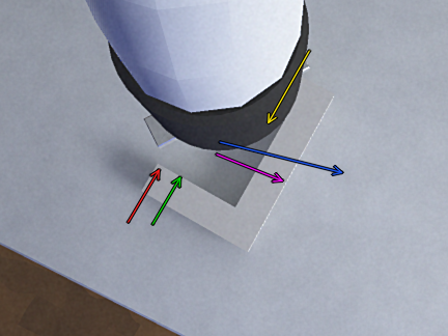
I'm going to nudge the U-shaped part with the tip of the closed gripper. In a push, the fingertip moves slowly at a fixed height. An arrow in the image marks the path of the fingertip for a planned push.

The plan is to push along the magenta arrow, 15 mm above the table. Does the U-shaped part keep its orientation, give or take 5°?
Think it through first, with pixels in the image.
The push goes from (216, 154) to (282, 180).
In the image, it goes mostly right.
The center of mass is at (252, 151).
The push's line passes below the center of mass.
Pushing right, below the center of mass, turns it counterclockwise.
Answer: No
